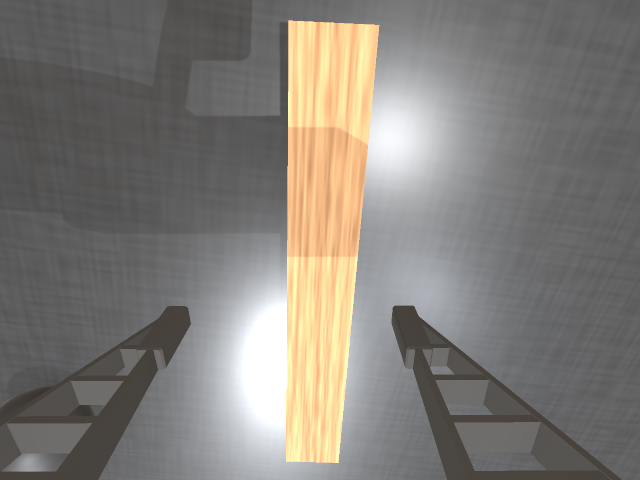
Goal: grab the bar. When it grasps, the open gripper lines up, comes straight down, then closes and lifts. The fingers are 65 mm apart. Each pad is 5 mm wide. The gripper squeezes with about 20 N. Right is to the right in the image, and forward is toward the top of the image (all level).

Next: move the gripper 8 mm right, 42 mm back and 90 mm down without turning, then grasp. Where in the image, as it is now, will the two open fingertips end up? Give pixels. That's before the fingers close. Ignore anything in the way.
[265, 286] and [371, 286]

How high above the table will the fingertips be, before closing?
14 mm

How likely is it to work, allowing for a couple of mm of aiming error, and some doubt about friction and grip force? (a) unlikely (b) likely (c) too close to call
b

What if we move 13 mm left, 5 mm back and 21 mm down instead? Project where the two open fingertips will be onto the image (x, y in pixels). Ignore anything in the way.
[177, 294] and [346, 293]

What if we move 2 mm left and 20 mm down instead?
[203, 284] and [376, 283]

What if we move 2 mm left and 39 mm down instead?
[217, 261] and [369, 261]

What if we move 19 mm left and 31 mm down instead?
[170, 270] and [330, 269]
